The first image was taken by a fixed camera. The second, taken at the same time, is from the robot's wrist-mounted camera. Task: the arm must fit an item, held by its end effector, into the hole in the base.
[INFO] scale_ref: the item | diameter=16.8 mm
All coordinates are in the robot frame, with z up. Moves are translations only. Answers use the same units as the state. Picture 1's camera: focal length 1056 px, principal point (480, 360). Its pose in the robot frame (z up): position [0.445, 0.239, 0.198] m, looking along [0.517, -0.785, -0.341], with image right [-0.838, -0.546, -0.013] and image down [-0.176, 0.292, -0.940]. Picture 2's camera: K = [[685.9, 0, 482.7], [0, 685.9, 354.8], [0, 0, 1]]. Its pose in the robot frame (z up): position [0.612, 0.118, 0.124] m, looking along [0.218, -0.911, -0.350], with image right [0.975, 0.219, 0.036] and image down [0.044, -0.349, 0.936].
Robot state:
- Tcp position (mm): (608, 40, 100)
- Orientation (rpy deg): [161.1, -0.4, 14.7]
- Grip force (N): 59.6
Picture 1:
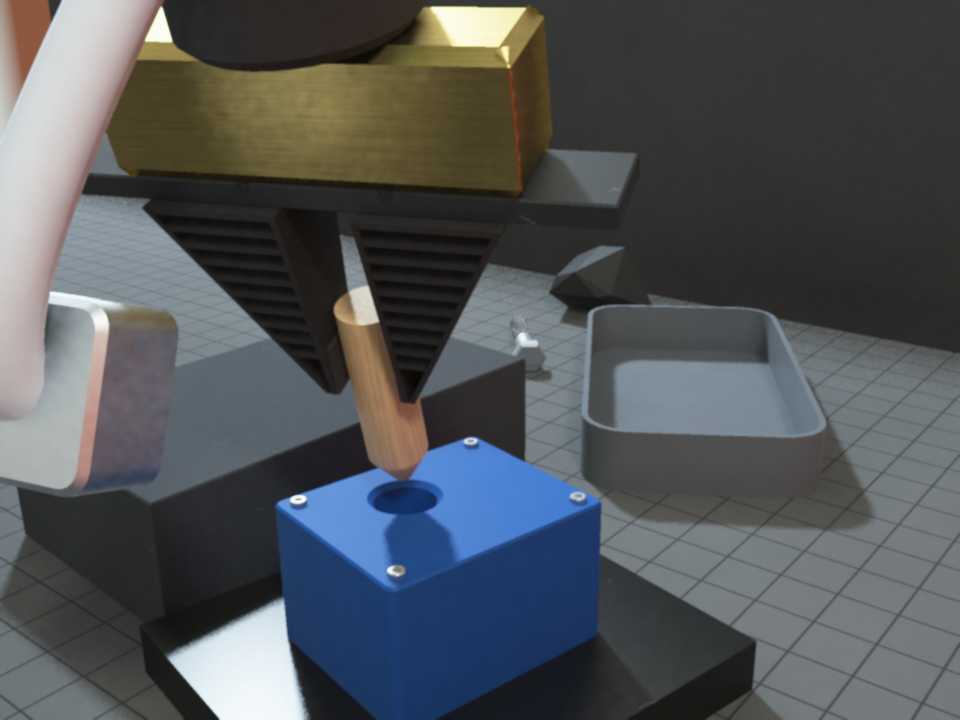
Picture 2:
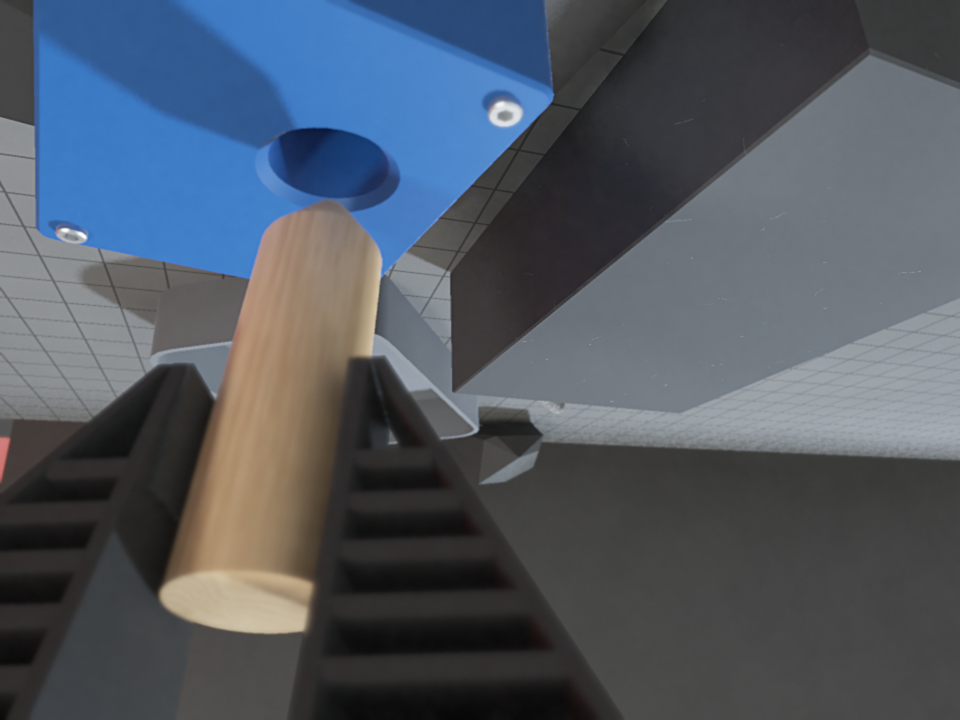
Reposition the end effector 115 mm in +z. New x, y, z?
(608, 40, 215)

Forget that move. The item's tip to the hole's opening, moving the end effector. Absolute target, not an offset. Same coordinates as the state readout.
(608, 40, 93)
